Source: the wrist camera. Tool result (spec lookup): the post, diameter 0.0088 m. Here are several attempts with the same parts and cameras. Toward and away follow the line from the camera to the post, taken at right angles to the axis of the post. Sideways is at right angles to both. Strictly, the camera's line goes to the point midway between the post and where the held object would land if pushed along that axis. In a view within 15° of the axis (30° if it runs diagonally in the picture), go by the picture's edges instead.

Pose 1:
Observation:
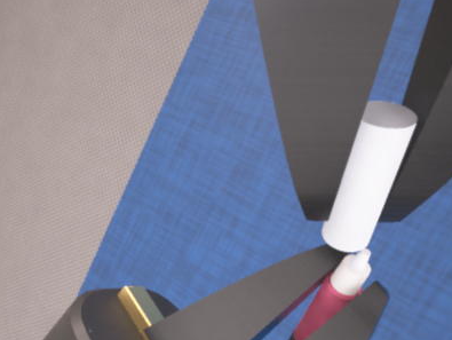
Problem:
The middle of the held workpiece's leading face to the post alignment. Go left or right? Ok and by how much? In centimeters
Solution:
0.68 cm right
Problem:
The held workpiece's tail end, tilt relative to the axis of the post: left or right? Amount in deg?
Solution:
9° left
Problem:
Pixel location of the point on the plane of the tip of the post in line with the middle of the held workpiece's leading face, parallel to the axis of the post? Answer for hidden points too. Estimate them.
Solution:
(340, 243)
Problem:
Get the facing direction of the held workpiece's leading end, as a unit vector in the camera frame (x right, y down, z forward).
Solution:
[-0.01, 0.69, 0.72]

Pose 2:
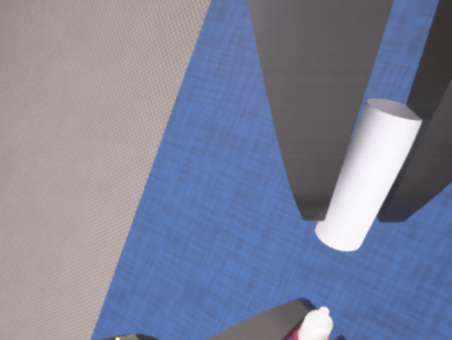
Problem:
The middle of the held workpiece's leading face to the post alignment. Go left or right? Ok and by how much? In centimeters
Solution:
0.47 cm right
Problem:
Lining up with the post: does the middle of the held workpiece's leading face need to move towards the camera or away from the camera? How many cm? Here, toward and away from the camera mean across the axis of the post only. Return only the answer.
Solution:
0.94 cm towards
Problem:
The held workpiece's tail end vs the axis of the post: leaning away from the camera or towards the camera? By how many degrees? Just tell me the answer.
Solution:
8° away
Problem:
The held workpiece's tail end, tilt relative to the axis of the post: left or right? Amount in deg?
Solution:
1° right
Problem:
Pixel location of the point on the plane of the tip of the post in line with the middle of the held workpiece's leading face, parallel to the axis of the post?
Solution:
(318, 281)
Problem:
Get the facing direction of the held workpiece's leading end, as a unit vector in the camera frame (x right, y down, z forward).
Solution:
[-0.17, 0.76, 0.62]

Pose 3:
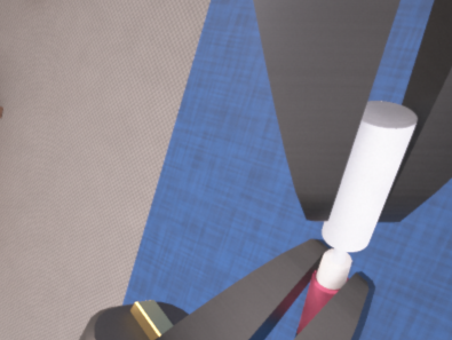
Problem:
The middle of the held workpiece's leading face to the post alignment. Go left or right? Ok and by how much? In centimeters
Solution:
0.00 cm
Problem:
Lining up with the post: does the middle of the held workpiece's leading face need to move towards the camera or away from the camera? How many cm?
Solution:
0.00 cm
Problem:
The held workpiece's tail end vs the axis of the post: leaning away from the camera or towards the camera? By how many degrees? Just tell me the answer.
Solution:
0°
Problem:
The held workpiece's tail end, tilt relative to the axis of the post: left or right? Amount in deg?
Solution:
0°
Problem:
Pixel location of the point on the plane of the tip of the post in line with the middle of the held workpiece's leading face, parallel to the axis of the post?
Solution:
(342, 244)
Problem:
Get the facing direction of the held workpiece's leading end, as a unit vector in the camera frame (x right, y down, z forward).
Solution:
[-0.01, 0.69, 0.72]

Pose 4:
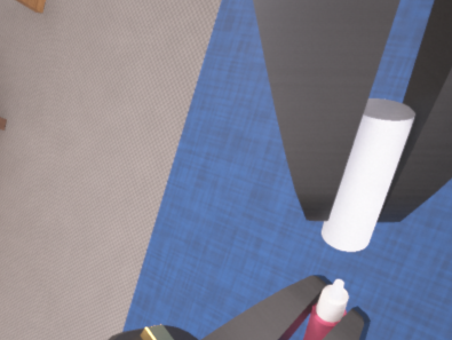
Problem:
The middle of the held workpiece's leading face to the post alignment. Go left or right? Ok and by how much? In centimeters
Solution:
0.25 cm right
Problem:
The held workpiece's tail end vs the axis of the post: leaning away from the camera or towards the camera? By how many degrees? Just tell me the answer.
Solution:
3° away
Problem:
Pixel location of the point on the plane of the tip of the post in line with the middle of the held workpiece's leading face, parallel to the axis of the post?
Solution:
(330, 281)
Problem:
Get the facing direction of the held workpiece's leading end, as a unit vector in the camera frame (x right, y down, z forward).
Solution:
[-0.02, 0.75, 0.66]

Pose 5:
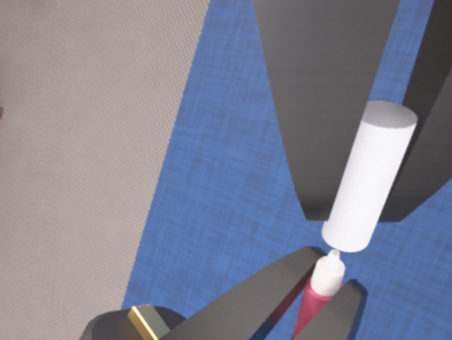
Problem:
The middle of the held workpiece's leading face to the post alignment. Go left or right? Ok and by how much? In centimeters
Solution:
0.11 cm left
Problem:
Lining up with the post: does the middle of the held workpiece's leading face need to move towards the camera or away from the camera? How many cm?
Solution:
0.11 cm towards
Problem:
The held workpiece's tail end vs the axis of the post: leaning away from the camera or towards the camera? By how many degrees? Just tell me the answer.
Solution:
0°
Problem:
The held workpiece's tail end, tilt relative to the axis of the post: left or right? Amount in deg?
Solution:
0°
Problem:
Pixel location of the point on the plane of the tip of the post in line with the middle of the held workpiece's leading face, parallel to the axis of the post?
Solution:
(339, 251)
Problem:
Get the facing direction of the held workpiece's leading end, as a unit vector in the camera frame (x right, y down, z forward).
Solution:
[-0.01, 0.69, 0.72]

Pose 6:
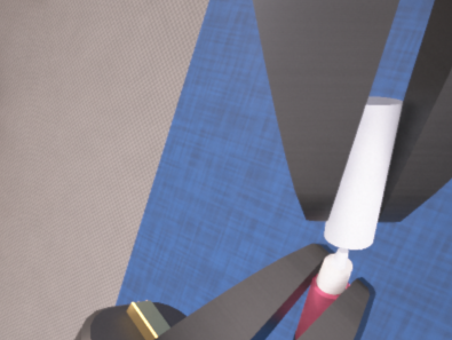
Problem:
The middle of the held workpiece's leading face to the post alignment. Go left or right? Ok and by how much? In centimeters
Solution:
0.00 cm
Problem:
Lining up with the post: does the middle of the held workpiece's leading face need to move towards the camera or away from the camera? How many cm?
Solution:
0.00 cm
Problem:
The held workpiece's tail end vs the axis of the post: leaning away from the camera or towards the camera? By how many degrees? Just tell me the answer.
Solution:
13° away
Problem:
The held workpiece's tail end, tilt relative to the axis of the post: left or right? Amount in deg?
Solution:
9° left
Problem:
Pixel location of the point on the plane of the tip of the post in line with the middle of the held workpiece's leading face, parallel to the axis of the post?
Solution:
(343, 250)
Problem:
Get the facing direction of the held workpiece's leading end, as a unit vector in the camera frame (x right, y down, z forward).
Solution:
[0.01, 0.86, 0.51]

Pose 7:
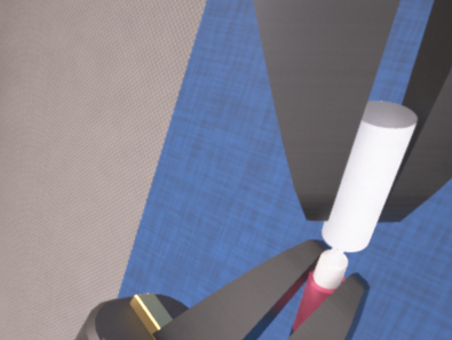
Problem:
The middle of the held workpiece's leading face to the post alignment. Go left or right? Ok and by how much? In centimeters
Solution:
0.04 cm left
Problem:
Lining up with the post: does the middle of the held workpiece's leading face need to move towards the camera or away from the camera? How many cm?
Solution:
0.15 cm away
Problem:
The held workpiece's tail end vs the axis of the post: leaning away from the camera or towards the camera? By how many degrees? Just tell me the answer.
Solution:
1° away
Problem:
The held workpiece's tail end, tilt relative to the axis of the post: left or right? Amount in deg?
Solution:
2° left
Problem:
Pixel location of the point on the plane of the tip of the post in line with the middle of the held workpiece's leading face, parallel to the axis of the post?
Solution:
(339, 250)
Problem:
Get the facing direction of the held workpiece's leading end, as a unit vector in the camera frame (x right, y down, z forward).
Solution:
[-0.01, 0.69, 0.72]

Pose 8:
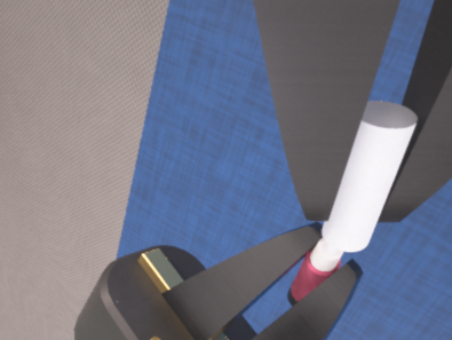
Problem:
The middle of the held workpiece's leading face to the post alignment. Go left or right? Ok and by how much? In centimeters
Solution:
0.17 cm left
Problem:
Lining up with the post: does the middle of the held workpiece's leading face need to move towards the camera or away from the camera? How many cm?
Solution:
0.23 cm away
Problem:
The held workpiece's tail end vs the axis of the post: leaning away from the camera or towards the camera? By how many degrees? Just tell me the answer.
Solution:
16° away
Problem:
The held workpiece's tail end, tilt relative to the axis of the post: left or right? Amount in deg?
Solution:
10° left
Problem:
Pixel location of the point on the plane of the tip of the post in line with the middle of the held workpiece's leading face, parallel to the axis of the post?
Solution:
(337, 248)
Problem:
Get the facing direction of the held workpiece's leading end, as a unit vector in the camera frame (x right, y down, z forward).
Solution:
[-0.01, 0.69, 0.72]
